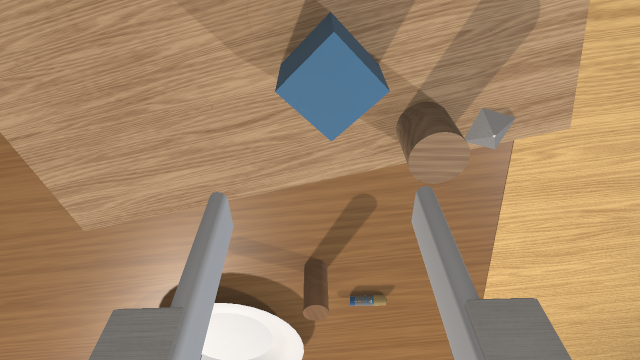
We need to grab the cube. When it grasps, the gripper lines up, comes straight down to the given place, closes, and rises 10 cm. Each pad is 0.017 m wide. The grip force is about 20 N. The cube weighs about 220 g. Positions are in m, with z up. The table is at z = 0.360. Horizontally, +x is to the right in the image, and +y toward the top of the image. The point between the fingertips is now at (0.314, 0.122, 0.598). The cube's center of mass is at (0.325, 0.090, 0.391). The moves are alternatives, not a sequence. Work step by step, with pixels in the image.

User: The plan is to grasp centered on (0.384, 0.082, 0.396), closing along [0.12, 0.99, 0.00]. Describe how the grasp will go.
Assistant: Open fingertips: (393, 120) and (411, 51)
Their height above the table: 0.036 m
Way in: clear.
Between the pads: nothing. They close 0.007 m to the side of it.
Answer: The fingers miss it, and close on air.

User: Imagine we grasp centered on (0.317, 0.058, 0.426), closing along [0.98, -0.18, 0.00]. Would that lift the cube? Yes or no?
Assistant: Open fingertips: (284, 125) and (358, 137)
Their height above the table: 0.066 m
Way in: clear.
Between the pads: nothing. They close 0.004 m short of it.
Answer: No
